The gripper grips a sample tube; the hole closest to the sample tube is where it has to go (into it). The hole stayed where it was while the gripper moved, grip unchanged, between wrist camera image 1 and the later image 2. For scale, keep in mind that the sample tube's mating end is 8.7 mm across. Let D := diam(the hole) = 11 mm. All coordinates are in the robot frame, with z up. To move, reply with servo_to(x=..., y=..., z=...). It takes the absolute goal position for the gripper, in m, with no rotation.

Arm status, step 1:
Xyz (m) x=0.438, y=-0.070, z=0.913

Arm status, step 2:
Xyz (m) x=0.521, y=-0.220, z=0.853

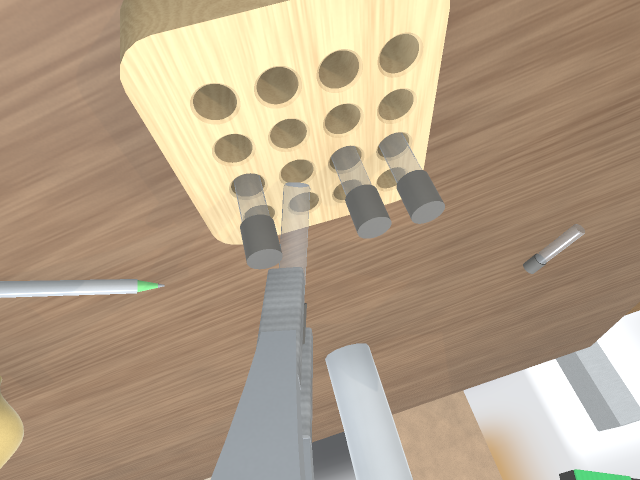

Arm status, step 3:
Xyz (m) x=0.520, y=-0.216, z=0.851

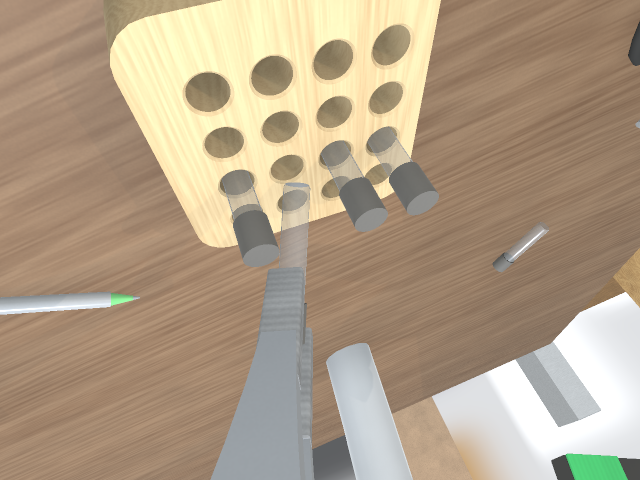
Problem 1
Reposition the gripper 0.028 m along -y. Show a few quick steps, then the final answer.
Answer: Now at x=0.520, y=-0.216, z=0.851
Move by x=0.000, y=-0.028, z=0.000
x: 0.520 + 0.000 = 0.520
y: -0.216 - 0.028 = -0.244
z: 0.851 + 0.000 = 0.851
Answer: servo_to(x=0.520, y=-0.244, z=0.851)
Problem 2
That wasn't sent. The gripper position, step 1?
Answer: x=0.438, y=-0.070, z=0.913
